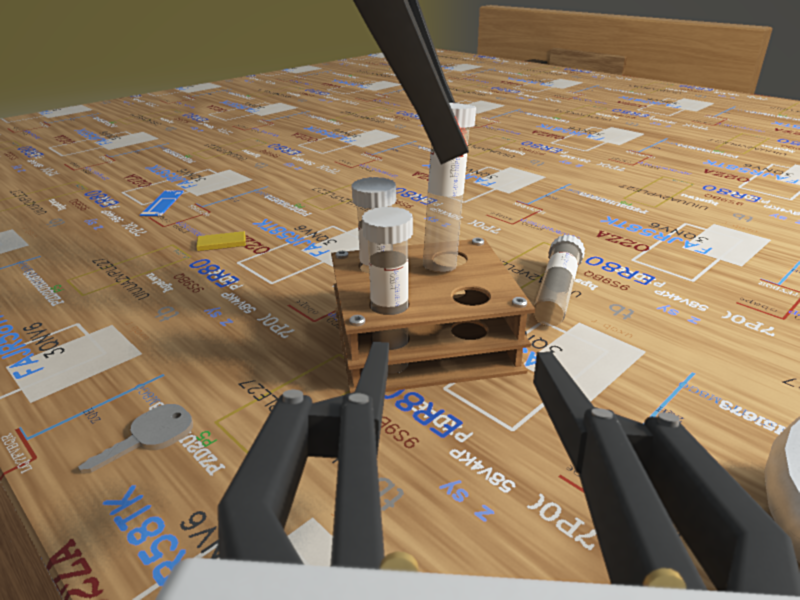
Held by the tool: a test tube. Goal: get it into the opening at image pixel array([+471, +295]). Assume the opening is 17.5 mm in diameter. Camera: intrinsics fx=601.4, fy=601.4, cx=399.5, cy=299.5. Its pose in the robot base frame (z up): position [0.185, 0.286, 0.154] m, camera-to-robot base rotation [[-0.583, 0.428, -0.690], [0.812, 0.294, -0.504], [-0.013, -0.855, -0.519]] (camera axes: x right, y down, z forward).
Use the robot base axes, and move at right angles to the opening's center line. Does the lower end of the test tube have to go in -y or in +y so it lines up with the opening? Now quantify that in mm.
26 mm +y
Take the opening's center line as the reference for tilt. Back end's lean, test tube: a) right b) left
a
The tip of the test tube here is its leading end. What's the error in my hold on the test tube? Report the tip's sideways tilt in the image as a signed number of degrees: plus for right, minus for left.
-3°
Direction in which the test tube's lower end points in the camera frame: [-0.05, 0.91, 0.41]
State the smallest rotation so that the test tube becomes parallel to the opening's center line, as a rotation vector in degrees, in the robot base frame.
[-1, 8, 0]
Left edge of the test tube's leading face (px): [424, 265]
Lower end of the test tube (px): [439, 266]
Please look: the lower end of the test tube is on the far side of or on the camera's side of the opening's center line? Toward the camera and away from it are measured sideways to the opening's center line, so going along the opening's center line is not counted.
Far side
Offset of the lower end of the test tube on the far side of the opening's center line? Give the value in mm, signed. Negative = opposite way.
25
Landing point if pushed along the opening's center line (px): [439, 269]
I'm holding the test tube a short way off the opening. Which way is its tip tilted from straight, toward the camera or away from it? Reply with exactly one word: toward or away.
toward
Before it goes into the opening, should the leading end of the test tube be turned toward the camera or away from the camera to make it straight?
away
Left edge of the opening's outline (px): [452, 294]
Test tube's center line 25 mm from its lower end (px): [443, 218]
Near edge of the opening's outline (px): [471, 305]
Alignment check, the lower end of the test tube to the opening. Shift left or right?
Right
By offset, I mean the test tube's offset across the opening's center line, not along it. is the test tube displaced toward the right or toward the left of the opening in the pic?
toward the left
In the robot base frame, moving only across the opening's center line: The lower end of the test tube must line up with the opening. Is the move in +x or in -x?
+x
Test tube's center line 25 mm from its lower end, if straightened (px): [440, 221]
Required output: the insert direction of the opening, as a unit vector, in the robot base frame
[0.00, 0.00, -1.00]
